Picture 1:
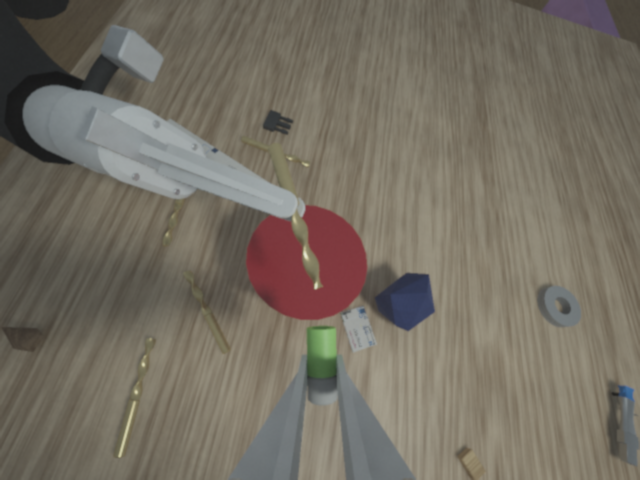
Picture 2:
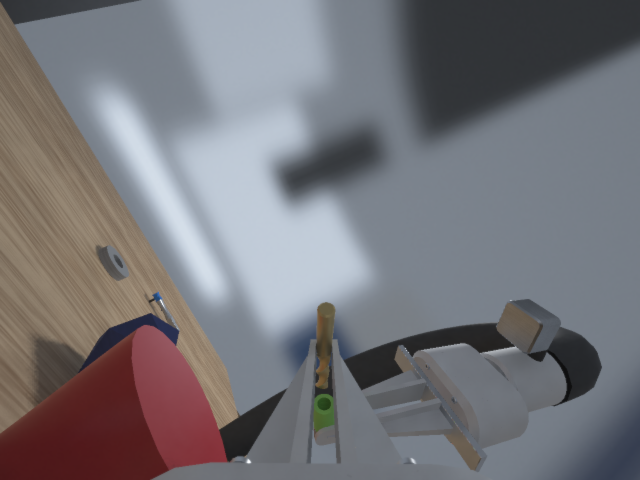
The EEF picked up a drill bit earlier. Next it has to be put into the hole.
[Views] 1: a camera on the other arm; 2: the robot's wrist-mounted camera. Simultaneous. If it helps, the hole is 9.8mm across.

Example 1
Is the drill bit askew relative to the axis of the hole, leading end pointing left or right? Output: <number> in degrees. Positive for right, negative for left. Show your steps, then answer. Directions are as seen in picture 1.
Leading end at (318, 287)
50 mm back along its center line: (292, 205)
If it were straight, that would be at (316, 199)
The difference has a component of 24.3 px left
At about 1.73 px/mm, that's 24.3 / 1.73 = 14.0 mm
Its back end leans asin(14.0 / 50) = 16° that way, so its leading end points right
=> 16
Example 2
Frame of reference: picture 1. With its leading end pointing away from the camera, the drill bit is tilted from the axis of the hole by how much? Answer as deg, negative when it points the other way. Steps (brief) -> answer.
If it were straight, the drill bit would be seen about 89° from end-on
It's seen about 93° from end-on
Its back end leans 93 - 89 = 4° away from the camera, so its leading end points towards the camera
=> -4
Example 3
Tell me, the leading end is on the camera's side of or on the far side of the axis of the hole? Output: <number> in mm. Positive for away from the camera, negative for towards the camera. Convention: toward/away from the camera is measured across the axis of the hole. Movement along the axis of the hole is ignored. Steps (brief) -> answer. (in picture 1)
Picture 1: leading end at (318, 287), hole at (321, 327)
Picture 2: leading end at (321, 385), hole at (324, 403)
Let g be the gap along the axis, d the offset away from picture 1's camera, and s the offset to the right in picture 1
s ≈ -1.0 mm
In picture 1 it looks 21.2 mm out along the axis: 0.99 g + 0.14 d = 21.2
In picture 2 it looks -1.8 mm across the axis (right is positive): -0.95 d - 0.32 s = -1.8
Solving: g = 21.1 mm, d = 2.2 mm
=> 2.2
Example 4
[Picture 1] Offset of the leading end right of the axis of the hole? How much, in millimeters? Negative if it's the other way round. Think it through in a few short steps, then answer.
Leading end at (318, 287), hole at (321, 327)
Gap along the axis ≈ 21.1 mm
Pushed straight in, it lands at (319, 327)
Its miss has a component of 1.9 px left
Scale that way ≈ 1.85 px/mm
Offset = 1.9 / 1.85 = 1.0 mm
=> -1.0
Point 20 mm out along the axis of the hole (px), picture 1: (320, 290)
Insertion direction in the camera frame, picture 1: [0.02, 0.99, -0.12]
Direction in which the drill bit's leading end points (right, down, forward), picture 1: [0.30, 0.94, -0.18]
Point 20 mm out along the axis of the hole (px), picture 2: (324, 384)
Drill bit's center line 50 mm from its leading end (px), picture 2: (323, 349)
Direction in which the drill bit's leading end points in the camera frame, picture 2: [-0.03, 0.72, 0.69]
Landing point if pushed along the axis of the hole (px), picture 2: (321, 406)
